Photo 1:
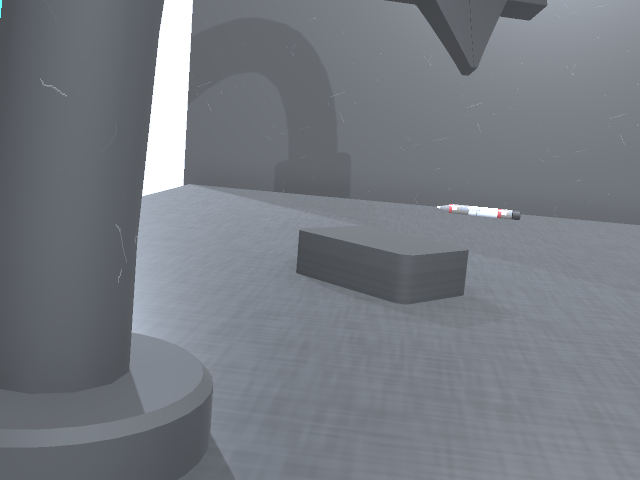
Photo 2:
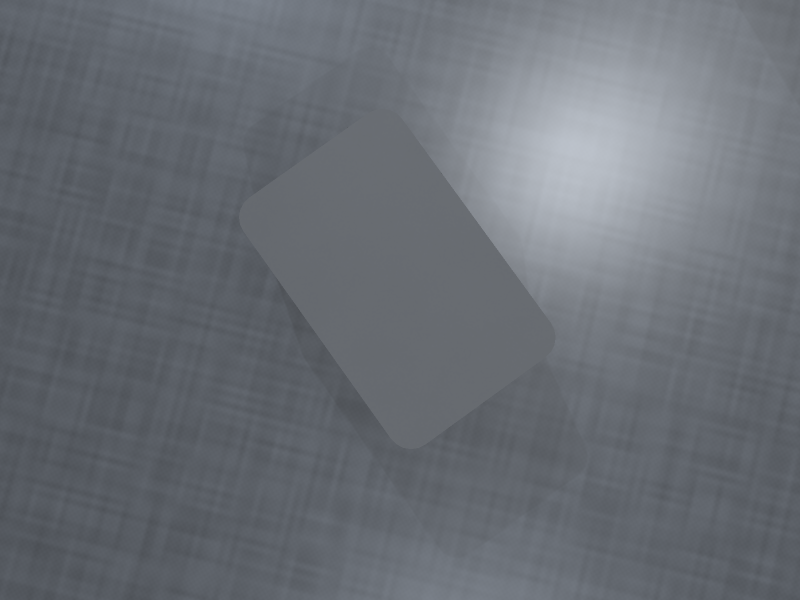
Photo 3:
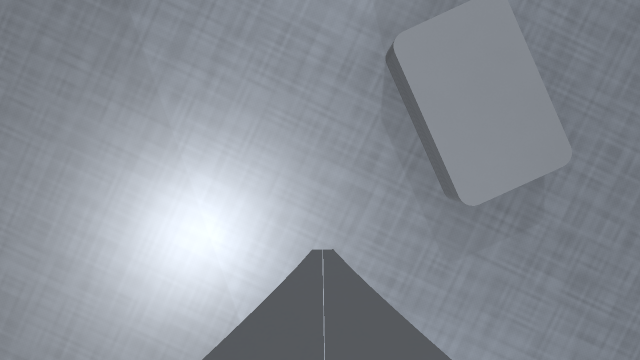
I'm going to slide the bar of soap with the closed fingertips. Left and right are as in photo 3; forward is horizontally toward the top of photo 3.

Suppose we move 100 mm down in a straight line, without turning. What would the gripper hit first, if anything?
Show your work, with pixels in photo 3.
Path of the gripper's tip: (323, 267) to (322, 216)
Height above the table: 134 mm to 34 mm
Nothing is in the way.
Answer: Nothing
